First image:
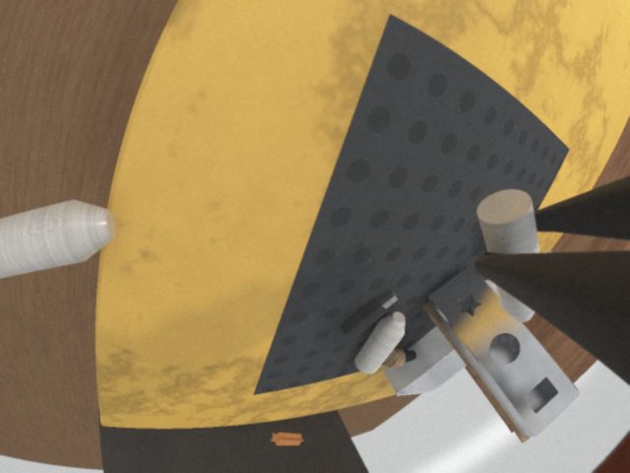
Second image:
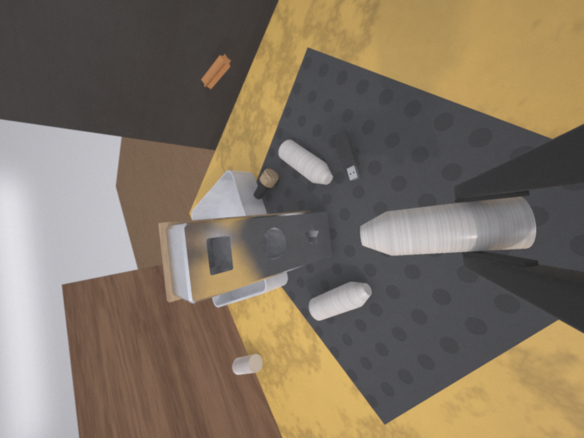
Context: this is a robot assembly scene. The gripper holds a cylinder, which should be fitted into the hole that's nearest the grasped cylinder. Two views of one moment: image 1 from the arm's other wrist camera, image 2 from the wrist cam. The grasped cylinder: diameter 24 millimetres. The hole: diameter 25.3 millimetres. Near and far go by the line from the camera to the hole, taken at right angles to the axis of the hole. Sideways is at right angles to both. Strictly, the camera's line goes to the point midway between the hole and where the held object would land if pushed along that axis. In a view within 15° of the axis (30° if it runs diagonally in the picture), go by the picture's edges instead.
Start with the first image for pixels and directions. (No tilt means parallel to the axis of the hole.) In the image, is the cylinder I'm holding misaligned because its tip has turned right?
Yes

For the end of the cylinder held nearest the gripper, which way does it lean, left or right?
left

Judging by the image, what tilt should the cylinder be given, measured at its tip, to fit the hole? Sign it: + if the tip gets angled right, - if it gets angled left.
-21°

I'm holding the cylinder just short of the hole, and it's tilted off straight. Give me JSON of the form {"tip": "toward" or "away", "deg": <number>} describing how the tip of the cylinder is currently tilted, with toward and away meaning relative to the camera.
{"tip": "toward", "deg": 7}

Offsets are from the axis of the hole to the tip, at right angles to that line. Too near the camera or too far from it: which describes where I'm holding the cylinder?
Too near the camera.

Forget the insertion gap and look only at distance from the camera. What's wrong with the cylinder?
Too close to the camera.

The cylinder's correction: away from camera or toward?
Away from the camera.
